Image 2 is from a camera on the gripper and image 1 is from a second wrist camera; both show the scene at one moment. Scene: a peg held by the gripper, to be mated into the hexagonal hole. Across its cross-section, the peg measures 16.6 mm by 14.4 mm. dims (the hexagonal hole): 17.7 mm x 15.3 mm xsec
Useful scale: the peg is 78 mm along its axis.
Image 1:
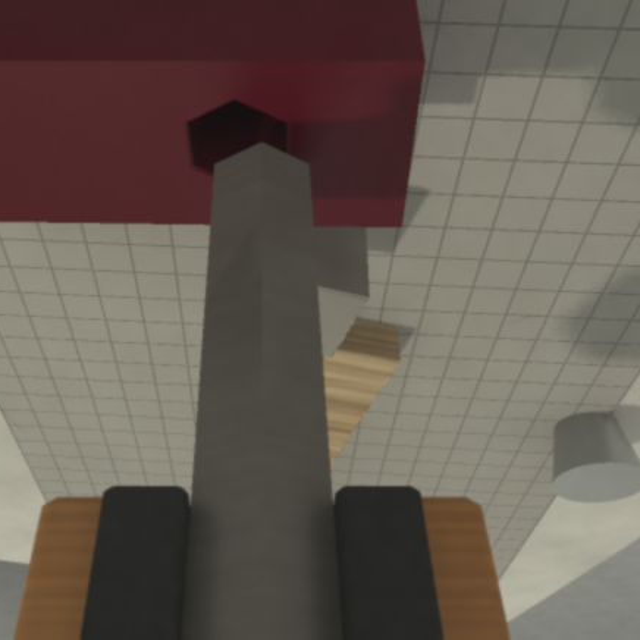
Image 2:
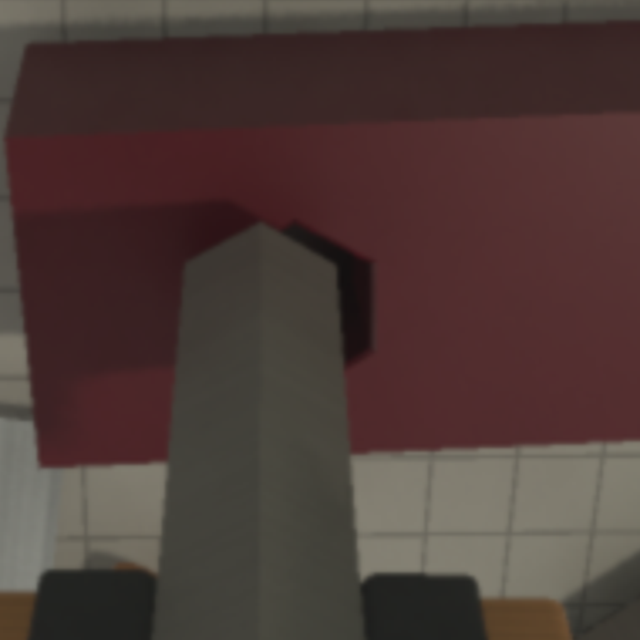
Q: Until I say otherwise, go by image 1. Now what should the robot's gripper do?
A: Swing the peg's tail end 3° to the left and 4° away from the viewer, pivoting on its tip. Roll it 2° anticlockwise, as seen from its tail end. Move the peg 4.2 mm to the left and 2.6 mm toward the viewer. Then push it straight in.
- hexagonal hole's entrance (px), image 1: (238, 146)
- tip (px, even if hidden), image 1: (261, 180)
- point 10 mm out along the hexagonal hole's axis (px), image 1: (233, 190)
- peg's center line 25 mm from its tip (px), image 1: (261, 300)
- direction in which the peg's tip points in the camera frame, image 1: [0.00, -0.70, 0.72]
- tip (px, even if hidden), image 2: (259, 299)
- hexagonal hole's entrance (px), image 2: (296, 311)
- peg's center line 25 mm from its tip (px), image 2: (259, 422)
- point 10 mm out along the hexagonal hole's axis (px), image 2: (303, 349)
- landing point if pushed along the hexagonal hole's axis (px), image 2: (257, 283)
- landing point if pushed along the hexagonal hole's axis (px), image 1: (263, 161)
